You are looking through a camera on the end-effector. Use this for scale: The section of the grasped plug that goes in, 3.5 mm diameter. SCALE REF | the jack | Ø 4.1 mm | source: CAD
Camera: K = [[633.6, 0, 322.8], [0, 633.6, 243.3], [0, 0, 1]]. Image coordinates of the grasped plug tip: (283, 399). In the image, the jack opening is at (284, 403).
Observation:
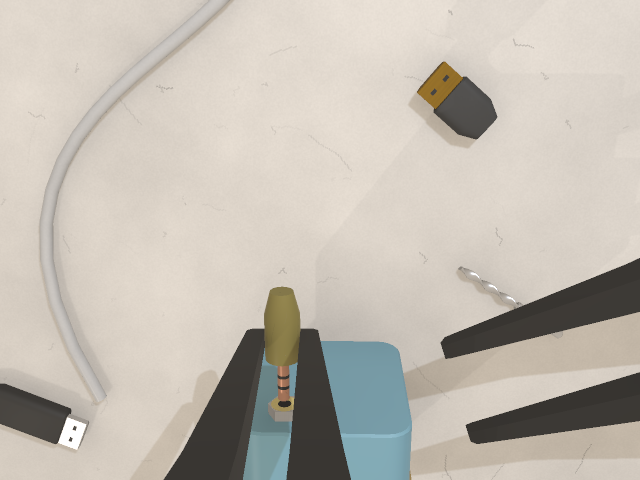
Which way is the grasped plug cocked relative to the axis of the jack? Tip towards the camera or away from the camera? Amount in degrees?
0 deg

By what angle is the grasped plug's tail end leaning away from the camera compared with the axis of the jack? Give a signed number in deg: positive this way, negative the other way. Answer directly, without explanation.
0

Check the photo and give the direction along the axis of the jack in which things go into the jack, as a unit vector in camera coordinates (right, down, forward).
[0.00, 0.95, 0.31]

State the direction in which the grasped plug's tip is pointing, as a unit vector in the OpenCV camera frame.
[0.00, 0.95, 0.31]

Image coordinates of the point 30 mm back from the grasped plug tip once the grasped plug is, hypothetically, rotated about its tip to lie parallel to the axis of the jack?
(281, 307)

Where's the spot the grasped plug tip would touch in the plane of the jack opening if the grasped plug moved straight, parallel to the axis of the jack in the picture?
(284, 405)
